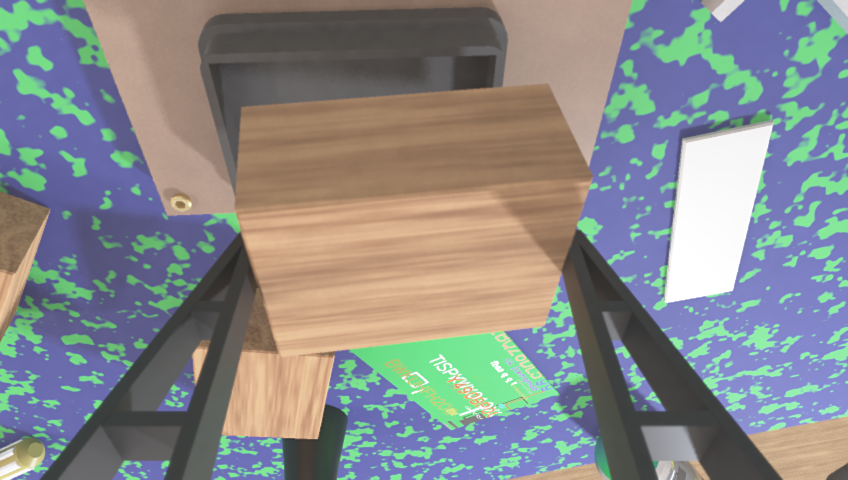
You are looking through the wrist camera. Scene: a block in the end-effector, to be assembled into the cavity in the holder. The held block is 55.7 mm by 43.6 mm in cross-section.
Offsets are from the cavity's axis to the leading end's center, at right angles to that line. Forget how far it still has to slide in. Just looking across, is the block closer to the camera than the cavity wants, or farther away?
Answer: closer

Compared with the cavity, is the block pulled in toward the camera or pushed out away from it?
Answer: Pulled in

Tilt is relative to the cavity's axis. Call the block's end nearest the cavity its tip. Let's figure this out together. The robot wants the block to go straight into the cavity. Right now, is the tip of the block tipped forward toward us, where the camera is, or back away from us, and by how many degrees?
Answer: Forward toward us, 4 degrees.

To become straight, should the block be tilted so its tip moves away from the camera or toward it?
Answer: It should be tilted so its tip moves away from the camera.

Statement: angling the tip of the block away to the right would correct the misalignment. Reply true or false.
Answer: true

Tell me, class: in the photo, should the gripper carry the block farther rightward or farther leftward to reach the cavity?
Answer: It should carry it farther leftward.

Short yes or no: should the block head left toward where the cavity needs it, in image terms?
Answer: Yes
